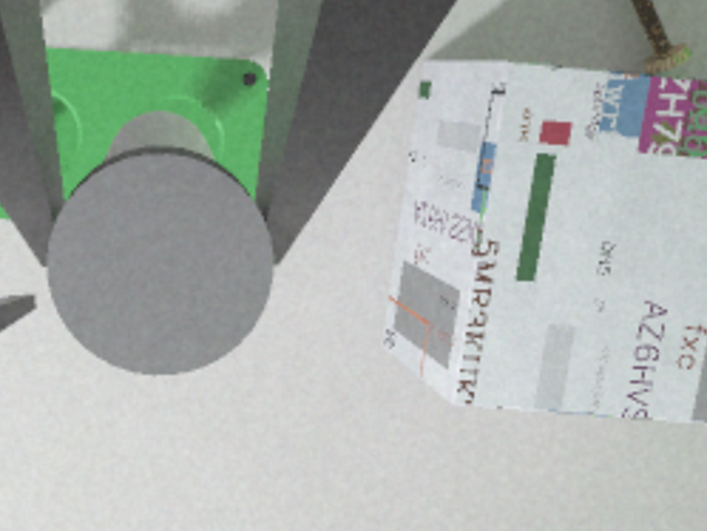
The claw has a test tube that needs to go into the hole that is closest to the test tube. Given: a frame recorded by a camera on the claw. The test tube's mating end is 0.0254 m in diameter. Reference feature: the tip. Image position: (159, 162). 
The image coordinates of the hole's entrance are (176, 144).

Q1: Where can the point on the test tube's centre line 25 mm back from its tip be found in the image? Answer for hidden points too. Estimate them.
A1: (159, 174)

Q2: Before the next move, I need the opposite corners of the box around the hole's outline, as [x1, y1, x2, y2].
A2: [131, 98, 221, 188]

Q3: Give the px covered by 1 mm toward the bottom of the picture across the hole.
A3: 3.5

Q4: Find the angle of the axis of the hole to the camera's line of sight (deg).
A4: 7.9

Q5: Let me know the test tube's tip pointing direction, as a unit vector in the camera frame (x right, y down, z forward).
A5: [0.06, -0.21, 0.98]

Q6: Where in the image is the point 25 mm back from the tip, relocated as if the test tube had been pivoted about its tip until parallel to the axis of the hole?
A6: (170, 172)

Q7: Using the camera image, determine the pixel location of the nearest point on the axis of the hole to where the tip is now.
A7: (197, 156)

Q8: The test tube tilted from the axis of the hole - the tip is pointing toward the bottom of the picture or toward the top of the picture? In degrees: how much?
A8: 1.5° up

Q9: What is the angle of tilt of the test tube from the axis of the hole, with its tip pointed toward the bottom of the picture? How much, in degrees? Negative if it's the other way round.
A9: -1.5

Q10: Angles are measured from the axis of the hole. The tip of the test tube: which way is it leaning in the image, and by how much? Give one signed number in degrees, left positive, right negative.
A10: -5.8°

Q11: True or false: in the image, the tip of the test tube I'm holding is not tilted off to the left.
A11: True

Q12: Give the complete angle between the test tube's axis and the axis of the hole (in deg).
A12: 6.0
